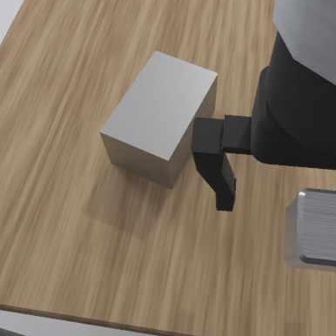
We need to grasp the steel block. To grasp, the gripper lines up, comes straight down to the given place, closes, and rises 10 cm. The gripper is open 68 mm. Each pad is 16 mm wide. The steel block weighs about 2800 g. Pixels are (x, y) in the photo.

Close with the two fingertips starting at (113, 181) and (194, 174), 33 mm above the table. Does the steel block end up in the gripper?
No.
